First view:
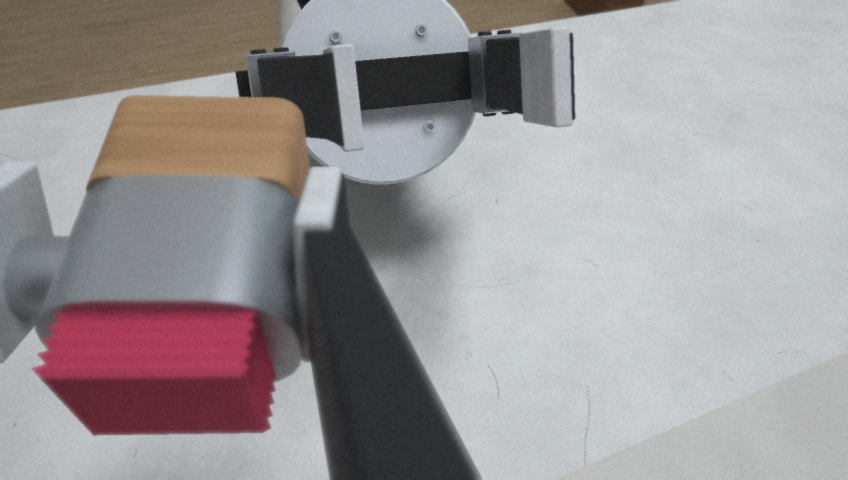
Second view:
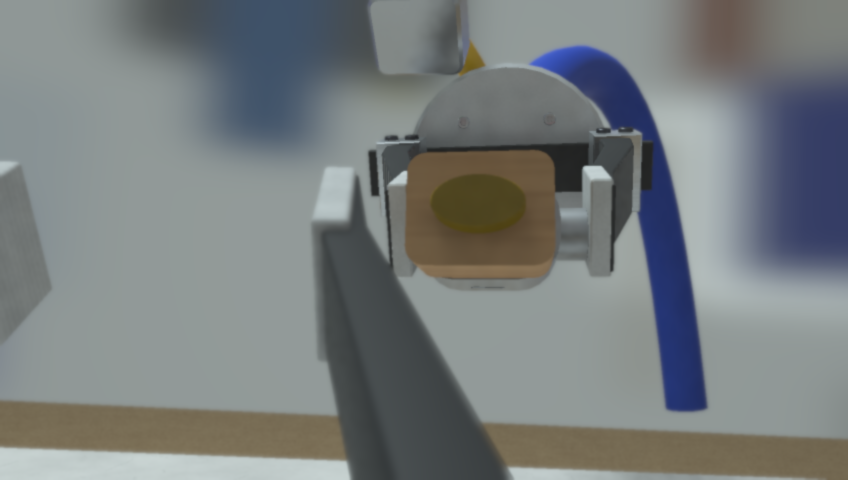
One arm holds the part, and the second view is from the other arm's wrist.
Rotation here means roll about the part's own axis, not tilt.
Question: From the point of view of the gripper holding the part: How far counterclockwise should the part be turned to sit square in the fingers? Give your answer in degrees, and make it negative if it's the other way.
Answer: 0

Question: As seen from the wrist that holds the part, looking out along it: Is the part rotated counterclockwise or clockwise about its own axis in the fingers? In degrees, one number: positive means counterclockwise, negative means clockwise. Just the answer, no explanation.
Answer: 0

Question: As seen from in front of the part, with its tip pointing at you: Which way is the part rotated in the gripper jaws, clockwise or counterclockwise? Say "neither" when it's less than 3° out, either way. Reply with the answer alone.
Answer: neither
